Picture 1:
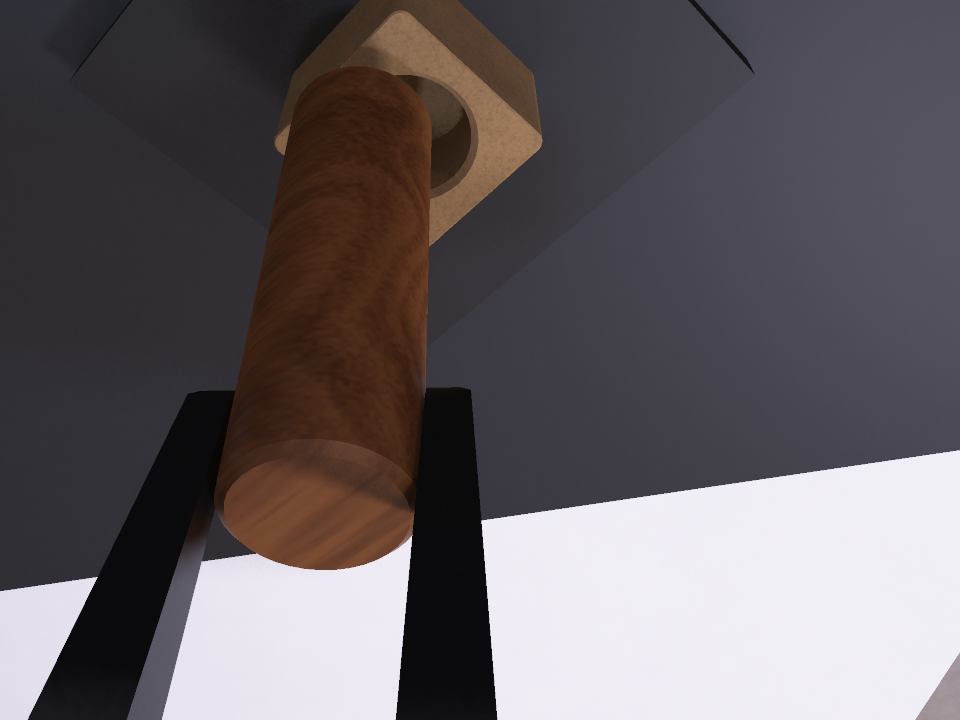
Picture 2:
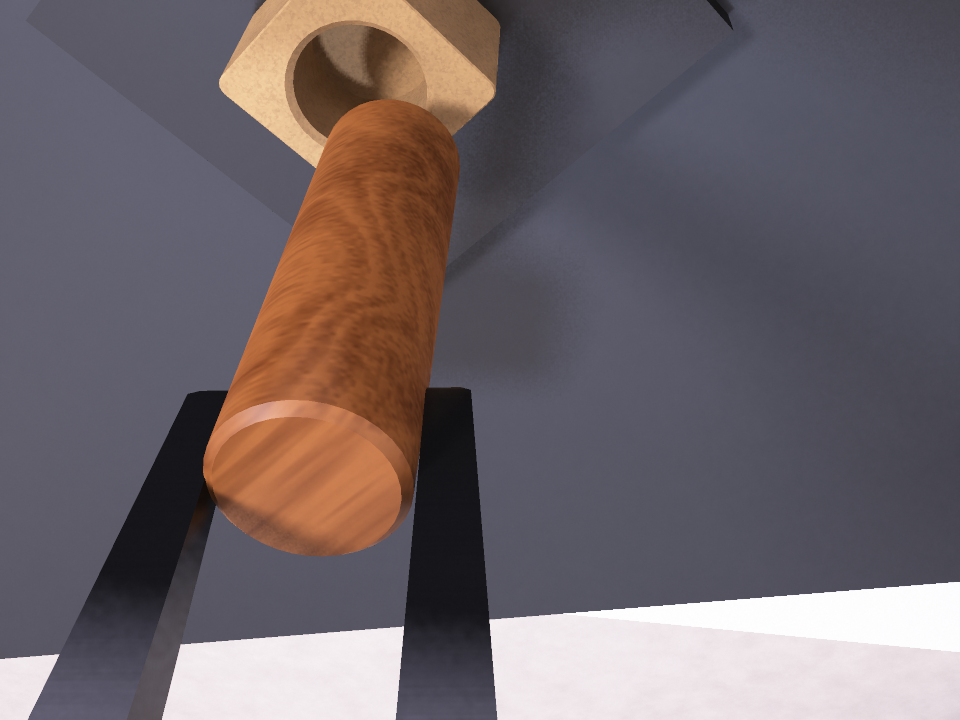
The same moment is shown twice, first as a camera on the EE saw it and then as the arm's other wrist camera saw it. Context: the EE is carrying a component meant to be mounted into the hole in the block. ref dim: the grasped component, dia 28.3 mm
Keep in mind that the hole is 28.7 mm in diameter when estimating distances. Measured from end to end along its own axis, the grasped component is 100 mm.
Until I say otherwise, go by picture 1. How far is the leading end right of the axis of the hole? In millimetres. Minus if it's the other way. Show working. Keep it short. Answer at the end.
Leading end at [362, 125], hole at [406, 139]
Gap along the axis ≈ 11.8 mm
Pushed straight in, it lands at [366, 100]
Its miss has a component of 43.7 px left
Scale that way ≈ 4.65 px/mm
Offset = 43.7 / 4.65 = 9.4 mm
So: -9.4
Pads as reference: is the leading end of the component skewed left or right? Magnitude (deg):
Left, 2 degrees
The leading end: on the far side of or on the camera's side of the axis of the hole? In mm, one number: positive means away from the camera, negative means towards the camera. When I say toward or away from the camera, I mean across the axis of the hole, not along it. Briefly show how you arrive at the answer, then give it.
Picture 1: leading end at [362, 125], hole at [406, 139]
Picture 2: leading end at [393, 160], hole at [359, 92]
Let g be the gap along the axis, d the offset away from picture 1's camera, and s the offset to the right in picture 1
s ≈ -9.4 mm
In picture 1 it looks -1.9 mm out along the axis: 0.47 g + 0.88 d + 0.04 s = -1.9
In picture 2 it looks 11.0 mm out along the axis: 0.47 g - 0.87 d + 0.15 s = 11.0
Solving: g = 11.7 mm, d = -8.0 mm
So: -8.0
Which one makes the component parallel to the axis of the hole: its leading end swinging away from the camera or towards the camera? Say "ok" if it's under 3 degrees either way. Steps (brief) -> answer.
If it were straight, the component would be seen about 27° from end-on
It's seen about 32° from end-on
Its tail end leans 32 - 27 = 5° away from the camera, so its leading end points towards the camera
So: Away
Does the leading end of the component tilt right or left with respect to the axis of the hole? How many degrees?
Left, 1 degree
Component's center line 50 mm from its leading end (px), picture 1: [344, 282]
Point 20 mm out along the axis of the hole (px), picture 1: [402, 185]
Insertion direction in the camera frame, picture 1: [-0.02, -0.64, 0.77]
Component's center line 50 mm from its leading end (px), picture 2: [359, 289]
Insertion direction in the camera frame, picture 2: [0.04, -0.65, 0.76]
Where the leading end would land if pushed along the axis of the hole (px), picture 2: [399, 133]
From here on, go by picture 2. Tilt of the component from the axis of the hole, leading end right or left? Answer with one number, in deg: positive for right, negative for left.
1
